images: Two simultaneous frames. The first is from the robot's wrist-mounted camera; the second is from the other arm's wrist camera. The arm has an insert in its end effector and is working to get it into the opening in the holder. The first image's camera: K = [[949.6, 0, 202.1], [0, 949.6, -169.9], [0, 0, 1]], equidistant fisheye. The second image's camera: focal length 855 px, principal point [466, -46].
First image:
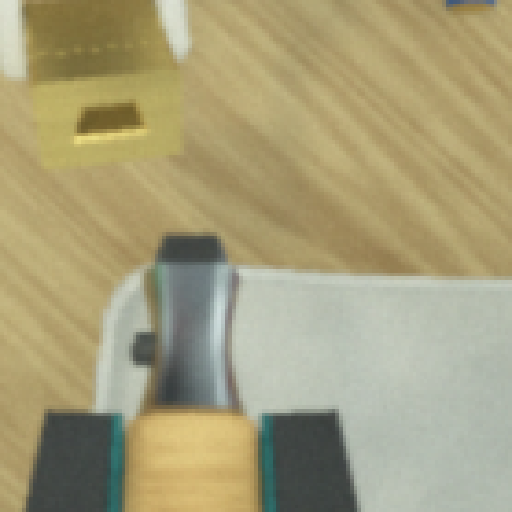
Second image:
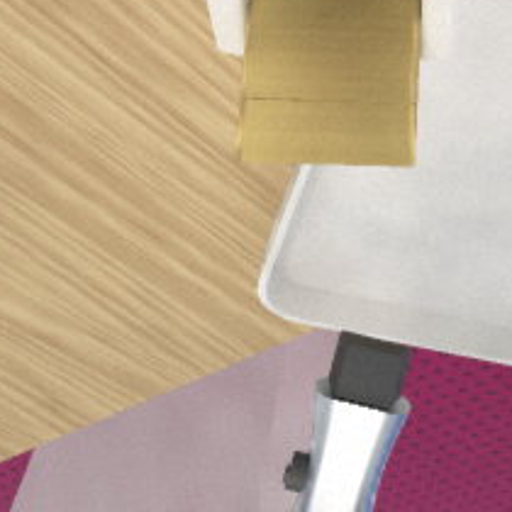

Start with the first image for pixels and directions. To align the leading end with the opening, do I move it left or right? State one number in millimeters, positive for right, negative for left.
-6
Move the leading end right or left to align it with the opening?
Left
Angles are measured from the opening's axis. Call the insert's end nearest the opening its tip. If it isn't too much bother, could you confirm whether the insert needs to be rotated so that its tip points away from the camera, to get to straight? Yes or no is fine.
Yes
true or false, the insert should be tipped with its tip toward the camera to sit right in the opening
false
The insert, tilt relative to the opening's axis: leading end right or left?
Right
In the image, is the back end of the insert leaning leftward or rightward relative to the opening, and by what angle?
Leftward, 13°
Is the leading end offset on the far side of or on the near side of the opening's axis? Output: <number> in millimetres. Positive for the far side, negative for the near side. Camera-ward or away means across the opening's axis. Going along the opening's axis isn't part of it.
6
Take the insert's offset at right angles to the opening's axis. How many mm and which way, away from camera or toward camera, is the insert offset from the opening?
6 mm away from the camera.
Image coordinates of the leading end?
[191, 244]
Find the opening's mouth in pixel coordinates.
[110, 121]
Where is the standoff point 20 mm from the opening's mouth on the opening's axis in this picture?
[132, 209]
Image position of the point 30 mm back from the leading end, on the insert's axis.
[191, 435]
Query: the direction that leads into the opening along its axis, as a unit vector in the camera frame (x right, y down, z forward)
[-0.23, -0.34, 0.91]
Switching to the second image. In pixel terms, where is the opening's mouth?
[329, 162]
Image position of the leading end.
[376, 344]
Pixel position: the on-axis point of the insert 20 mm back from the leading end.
[335, 502]
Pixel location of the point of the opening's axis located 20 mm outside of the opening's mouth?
[319, 324]
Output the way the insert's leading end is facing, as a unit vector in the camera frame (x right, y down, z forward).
[0.25, -0.96, 0.15]
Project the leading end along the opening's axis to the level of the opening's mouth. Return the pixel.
[385, 163]
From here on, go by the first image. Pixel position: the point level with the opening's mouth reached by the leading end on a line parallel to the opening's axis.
[158, 141]
